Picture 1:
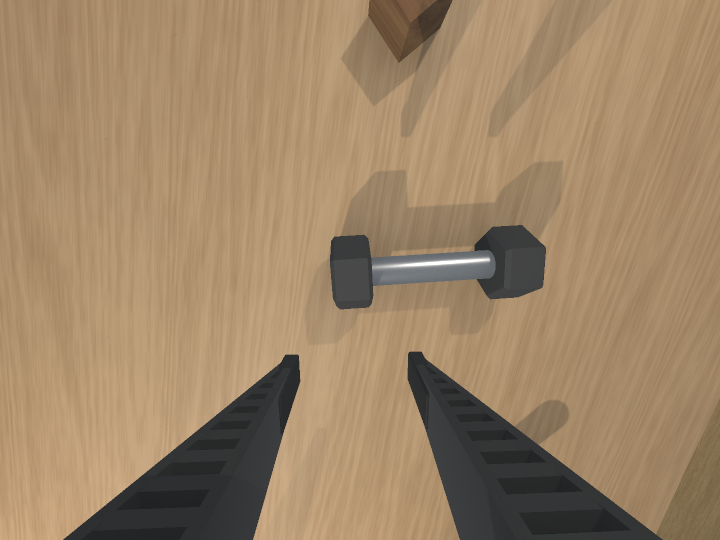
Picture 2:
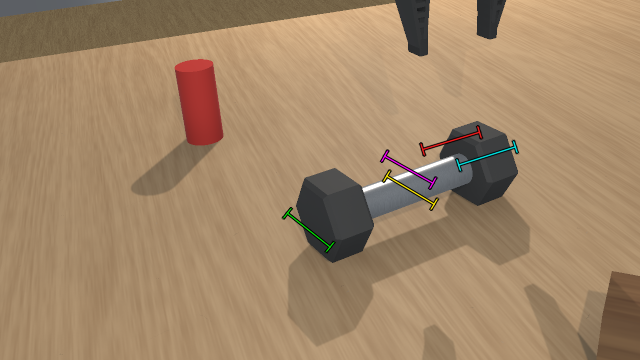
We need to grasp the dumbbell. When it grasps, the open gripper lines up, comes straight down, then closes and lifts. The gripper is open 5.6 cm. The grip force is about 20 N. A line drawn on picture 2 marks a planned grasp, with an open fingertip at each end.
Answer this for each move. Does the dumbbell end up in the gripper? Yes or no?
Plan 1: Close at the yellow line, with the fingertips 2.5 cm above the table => Yes
